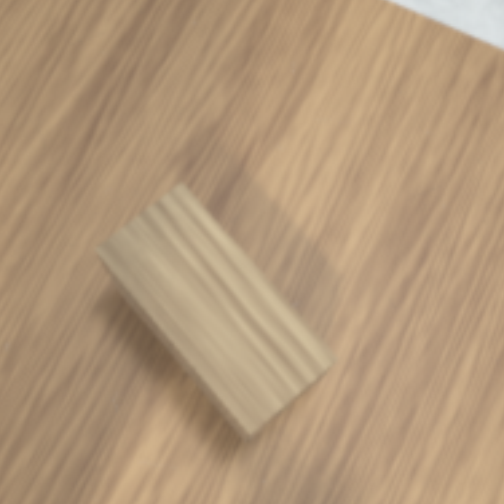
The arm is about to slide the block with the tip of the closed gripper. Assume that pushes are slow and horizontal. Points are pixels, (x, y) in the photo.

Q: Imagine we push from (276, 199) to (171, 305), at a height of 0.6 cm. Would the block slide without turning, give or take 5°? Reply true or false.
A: false
